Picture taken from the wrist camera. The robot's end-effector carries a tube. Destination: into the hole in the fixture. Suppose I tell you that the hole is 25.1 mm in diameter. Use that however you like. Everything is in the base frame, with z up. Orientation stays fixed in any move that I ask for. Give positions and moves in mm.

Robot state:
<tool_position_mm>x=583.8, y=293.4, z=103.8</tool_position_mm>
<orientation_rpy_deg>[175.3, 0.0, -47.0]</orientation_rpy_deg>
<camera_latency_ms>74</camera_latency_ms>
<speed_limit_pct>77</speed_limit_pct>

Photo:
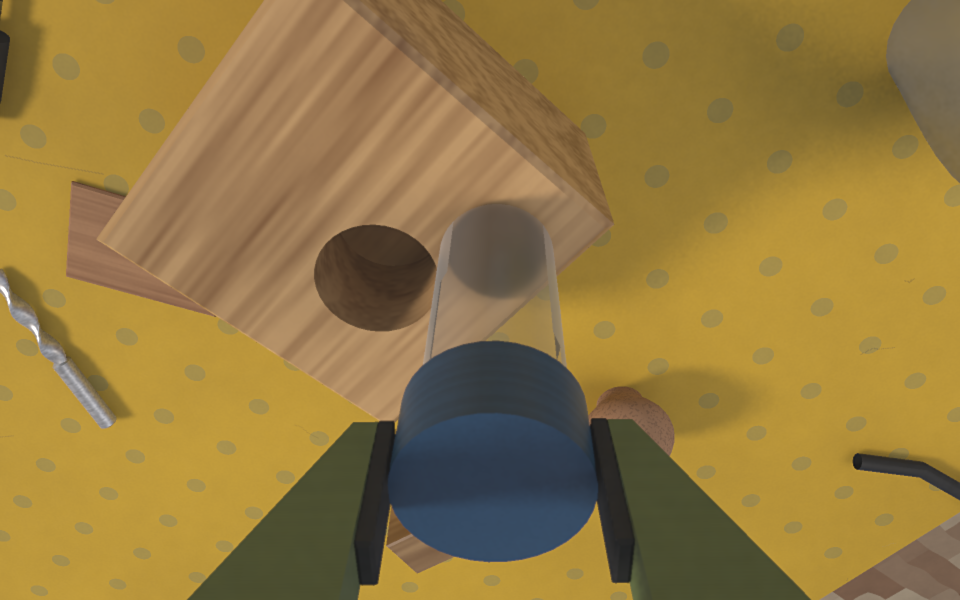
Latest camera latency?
74 ms
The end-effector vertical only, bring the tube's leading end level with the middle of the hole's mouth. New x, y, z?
x=583.8, y=293.4, z=103.4
